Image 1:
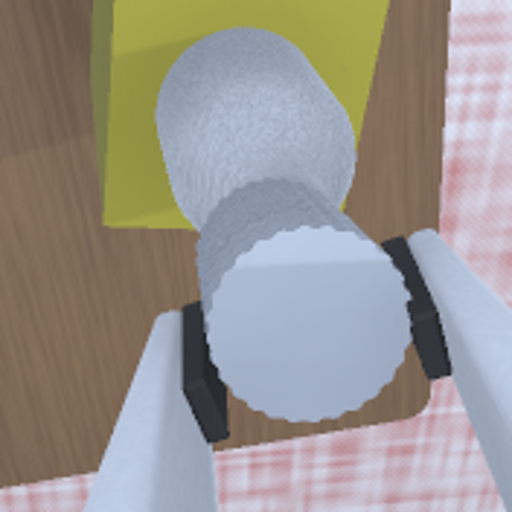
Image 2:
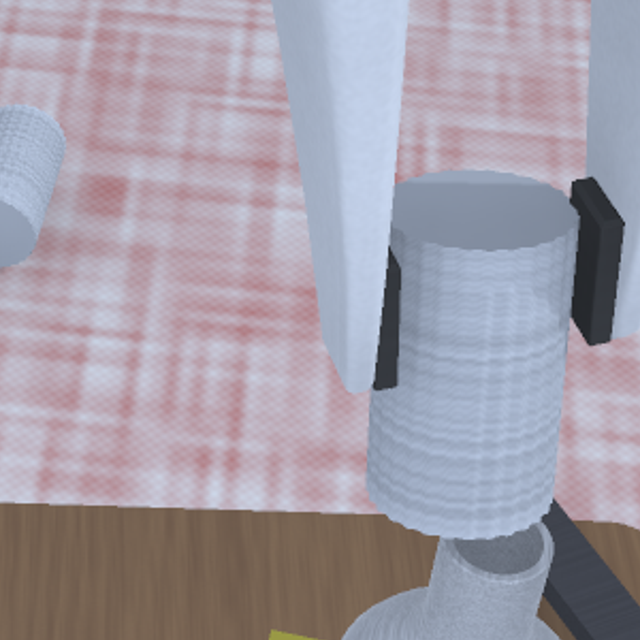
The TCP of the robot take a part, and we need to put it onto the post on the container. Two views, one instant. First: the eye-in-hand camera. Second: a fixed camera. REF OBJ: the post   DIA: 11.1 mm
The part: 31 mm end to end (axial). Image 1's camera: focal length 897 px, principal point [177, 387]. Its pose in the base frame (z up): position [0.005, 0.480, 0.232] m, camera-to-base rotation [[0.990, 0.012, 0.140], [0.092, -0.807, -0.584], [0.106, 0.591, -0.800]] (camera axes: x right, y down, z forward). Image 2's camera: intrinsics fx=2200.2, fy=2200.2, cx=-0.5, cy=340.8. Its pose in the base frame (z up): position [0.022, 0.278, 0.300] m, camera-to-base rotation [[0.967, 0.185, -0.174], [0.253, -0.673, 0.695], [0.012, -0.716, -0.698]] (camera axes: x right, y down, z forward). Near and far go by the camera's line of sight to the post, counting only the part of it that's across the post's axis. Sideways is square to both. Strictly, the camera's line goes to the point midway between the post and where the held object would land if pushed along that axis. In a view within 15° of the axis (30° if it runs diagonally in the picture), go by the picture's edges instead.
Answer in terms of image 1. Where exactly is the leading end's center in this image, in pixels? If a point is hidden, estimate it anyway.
[272, 253]
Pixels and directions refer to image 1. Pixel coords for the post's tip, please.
[300, 245]
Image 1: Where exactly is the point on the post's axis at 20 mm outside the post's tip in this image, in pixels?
[340, 331]
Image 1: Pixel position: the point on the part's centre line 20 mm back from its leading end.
[294, 296]
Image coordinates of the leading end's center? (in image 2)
[458, 489]
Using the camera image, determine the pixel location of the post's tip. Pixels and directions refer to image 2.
[497, 539]
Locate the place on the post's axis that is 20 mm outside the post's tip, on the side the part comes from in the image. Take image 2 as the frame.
[534, 399]
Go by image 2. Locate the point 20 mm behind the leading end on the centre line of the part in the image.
[471, 310]
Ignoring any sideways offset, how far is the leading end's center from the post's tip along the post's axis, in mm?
4.7 mm
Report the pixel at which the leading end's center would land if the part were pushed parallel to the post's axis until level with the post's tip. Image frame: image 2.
[451, 521]
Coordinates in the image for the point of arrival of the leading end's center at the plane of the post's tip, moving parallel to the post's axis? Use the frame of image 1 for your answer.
[264, 235]
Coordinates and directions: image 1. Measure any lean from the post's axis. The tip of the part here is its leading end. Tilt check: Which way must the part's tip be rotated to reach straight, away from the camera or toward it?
The tip must be rotated 16° toward the camera.
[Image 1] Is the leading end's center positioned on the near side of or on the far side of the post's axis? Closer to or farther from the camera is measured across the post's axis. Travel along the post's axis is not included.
near side
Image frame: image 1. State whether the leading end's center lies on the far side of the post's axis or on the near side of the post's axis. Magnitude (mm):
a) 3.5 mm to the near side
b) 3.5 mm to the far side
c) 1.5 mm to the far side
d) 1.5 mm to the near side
a
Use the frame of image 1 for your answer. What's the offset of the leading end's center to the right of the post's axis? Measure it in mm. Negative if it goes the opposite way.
-3.5
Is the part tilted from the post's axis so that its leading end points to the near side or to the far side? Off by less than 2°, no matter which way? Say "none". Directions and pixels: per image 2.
near side
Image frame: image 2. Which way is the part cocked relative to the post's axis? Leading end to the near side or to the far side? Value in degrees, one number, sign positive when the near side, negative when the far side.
+15
